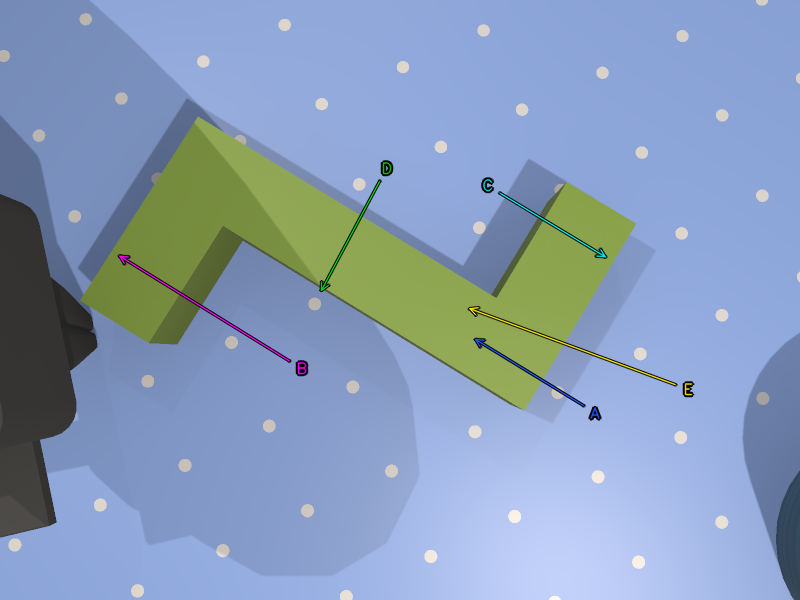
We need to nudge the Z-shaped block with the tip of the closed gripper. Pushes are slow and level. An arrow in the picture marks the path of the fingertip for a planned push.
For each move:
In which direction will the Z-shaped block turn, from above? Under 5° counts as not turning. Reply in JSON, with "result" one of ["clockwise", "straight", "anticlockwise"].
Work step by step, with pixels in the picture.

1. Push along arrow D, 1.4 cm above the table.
Center of mass: (361, 267)
Path: (379, 180) to (321, 290)
Looking along the push, its line passes 0.9 cm right of the center of mass.
Pushing on the right turns it counterclockwise.
Answer: {"result": "anticlockwise"}
